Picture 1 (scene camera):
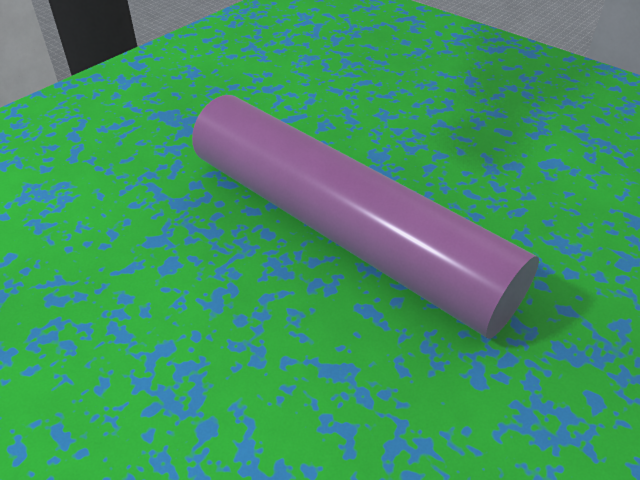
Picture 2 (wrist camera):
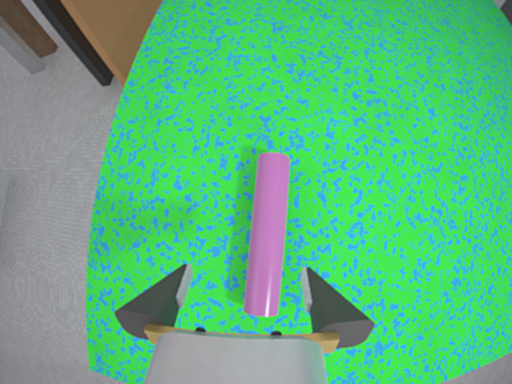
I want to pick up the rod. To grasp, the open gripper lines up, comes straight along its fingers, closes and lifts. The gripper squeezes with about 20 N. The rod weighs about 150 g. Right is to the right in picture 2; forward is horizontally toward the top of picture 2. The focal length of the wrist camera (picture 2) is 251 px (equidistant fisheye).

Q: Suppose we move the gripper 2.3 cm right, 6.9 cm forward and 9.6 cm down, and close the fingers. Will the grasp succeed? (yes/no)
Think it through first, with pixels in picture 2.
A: Open fingertips: [240, 197] and [307, 198]
Their height above the table: 2.2 cm
Way in: clear.
The fingers overlap it by 2.2 cm from their tips.
Width at the pads: 3.5 cm
Once gripped, the pads press on it about 10° from head-on.
Weight: about 150 g
Center of mass: [267, 233]
The pads can hold that.
Answer: yes
